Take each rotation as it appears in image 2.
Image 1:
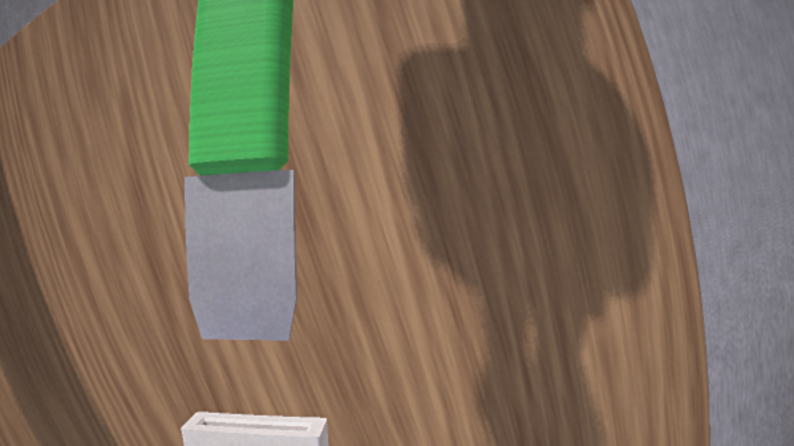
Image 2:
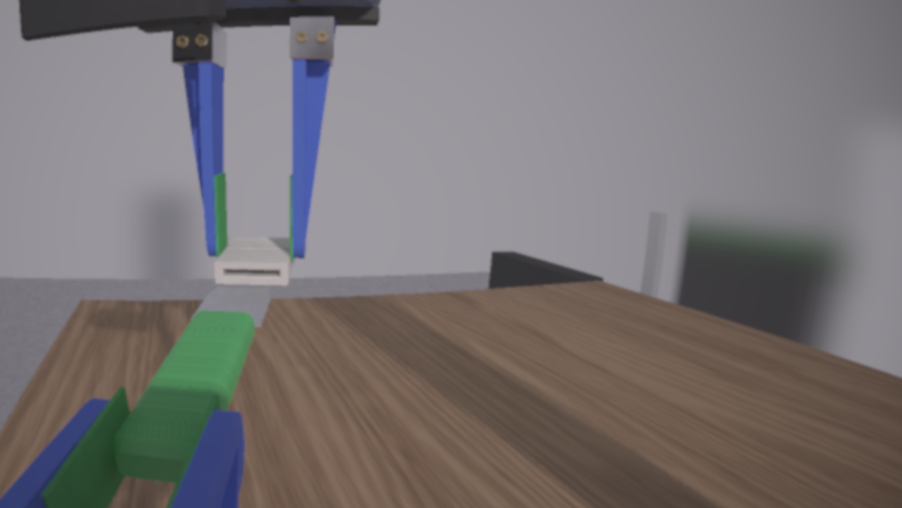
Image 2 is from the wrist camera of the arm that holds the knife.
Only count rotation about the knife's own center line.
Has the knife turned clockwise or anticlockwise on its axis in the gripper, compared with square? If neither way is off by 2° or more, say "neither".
neither
